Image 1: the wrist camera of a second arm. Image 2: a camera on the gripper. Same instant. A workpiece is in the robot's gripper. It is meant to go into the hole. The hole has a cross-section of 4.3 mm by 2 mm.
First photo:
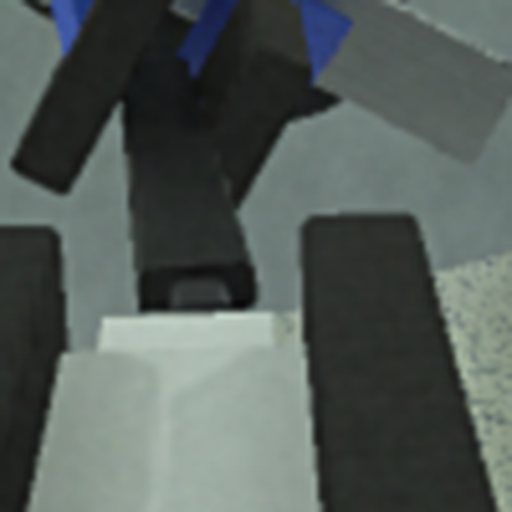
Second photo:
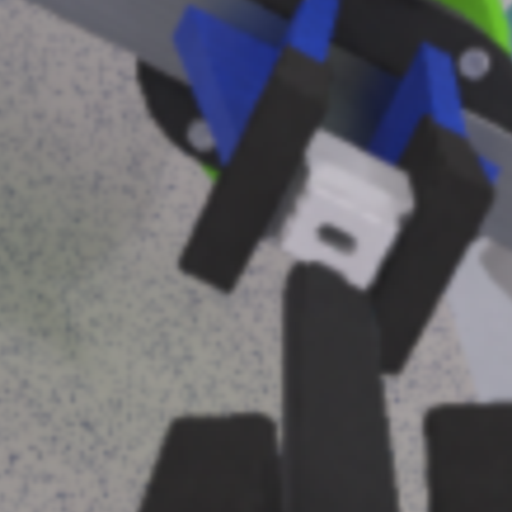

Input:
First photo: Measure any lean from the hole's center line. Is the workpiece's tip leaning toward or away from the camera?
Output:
It's leaning toward the camera.

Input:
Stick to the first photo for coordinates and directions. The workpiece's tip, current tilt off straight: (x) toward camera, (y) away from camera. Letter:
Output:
x

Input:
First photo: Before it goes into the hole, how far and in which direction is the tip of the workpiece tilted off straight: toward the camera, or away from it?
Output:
7° toward the camera

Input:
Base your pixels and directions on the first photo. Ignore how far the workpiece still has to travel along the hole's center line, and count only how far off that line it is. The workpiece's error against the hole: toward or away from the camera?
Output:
Away

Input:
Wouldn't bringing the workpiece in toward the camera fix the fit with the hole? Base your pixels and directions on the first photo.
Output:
Yes

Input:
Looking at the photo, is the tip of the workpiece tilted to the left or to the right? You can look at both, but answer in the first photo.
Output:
To the right.

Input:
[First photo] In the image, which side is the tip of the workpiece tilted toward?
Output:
Right
